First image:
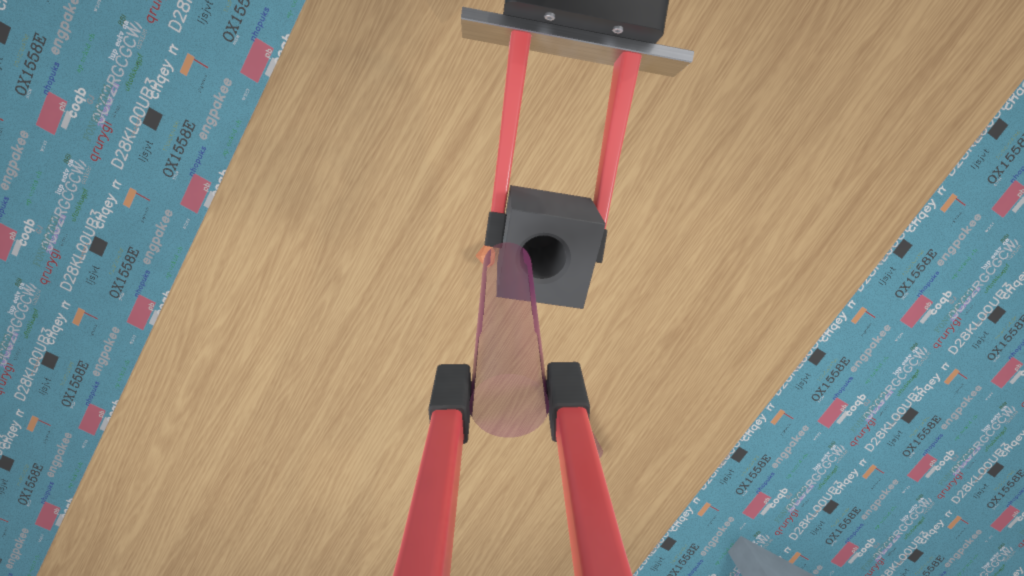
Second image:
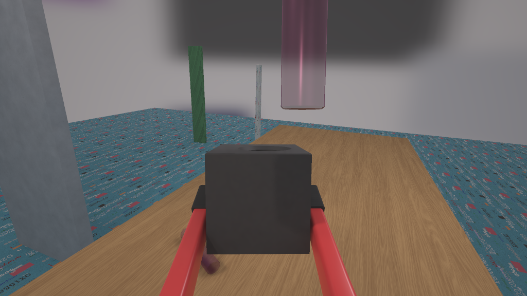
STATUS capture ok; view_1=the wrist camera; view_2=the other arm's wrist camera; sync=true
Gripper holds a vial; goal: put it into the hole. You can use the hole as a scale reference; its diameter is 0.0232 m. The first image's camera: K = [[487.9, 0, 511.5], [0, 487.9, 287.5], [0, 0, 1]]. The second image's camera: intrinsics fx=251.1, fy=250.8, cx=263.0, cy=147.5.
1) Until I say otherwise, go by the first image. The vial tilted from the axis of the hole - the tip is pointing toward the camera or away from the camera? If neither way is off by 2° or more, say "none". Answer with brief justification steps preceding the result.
If it were straight, the vial would be seen about 23° from end-on
It's seen about 23° from end-on
Its rear end leans 23 - 23 = 0°
=> none
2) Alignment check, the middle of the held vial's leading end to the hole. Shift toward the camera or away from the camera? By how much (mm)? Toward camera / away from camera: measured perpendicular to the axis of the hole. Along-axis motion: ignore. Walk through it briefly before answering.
The first image: tip at [507, 264], hole at [543, 259]
The second image: tip at [302, 108], hole at [264, 148]
Let g be the gap along the axis, d the offset away from the first image's camera, and s the offset to the right in the first image
s ≈ -16.9 mm
In the first image it looks -0.8 mm out along the axis: 0.39 g + 0.92 d + 0.08 s = -0.8
In the second image it looks 19.5 mm out along the axis: 1.0 g + 0.09 d - 0.03 s = 19.5
Solving: g = 19.7 mm, d = -7.7 mm
=> 7.7 mm away
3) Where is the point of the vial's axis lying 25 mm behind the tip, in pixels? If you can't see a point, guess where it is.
[507, 288]
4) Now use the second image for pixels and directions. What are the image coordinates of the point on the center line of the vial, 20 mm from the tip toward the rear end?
[303, 67]
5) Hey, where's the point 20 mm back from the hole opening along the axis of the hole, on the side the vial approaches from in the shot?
[265, 108]
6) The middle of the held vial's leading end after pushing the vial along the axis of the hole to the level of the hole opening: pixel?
[301, 148]
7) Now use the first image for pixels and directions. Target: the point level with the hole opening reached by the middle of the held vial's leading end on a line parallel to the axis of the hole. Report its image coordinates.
[506, 247]
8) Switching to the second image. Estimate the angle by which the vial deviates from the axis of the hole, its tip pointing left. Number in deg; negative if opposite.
0
